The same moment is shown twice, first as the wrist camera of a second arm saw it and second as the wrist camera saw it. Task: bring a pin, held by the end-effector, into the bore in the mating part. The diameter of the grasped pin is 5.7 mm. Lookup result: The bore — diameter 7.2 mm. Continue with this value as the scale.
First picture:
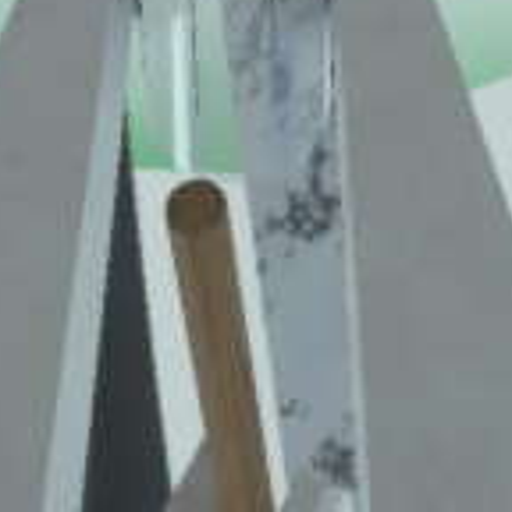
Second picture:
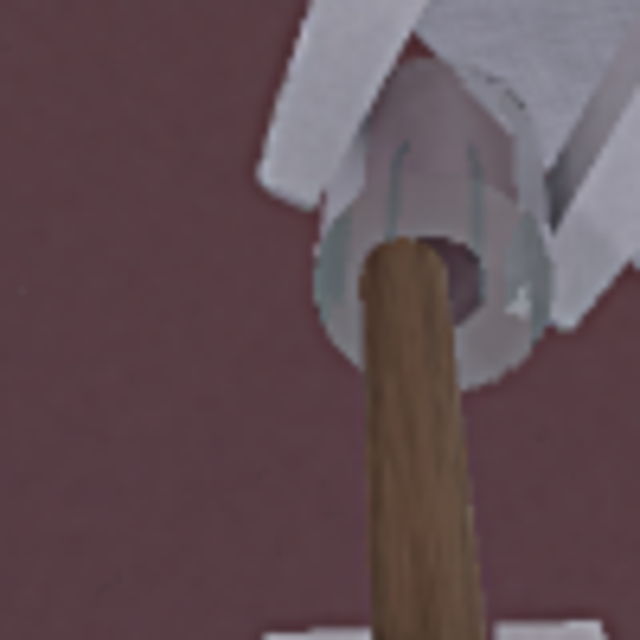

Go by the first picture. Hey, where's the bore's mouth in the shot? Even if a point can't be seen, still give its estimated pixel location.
(235, 102)

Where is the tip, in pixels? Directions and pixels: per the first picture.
(195, 204)

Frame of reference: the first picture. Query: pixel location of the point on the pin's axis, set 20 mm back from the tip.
(219, 349)

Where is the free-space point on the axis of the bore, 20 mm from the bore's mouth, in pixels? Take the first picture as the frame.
(241, 260)

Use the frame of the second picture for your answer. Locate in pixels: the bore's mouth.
(433, 284)

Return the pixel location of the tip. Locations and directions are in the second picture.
(402, 275)

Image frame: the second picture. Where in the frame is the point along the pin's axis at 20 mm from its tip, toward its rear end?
(414, 434)

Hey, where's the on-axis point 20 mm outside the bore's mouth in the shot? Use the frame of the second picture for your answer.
(430, 415)

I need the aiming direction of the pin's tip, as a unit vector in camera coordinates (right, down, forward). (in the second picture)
[-0.03, -0.30, 0.95]

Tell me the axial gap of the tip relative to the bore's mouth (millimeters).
8.9 mm

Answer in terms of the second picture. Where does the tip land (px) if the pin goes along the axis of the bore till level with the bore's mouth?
(405, 223)

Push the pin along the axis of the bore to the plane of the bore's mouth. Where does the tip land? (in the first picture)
(191, 131)

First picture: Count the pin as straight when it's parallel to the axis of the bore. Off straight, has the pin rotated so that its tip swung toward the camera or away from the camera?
Toward the camera

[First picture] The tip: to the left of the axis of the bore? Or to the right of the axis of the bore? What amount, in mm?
left, 4.0 mm

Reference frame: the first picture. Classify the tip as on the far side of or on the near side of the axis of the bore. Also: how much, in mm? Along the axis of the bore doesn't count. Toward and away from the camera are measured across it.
near side, 2.8 mm

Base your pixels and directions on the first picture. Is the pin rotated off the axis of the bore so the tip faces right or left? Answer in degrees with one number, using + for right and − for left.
-5

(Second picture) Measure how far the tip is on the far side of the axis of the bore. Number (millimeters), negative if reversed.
-4.4

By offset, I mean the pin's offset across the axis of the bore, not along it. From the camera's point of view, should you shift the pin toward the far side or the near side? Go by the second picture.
The far side
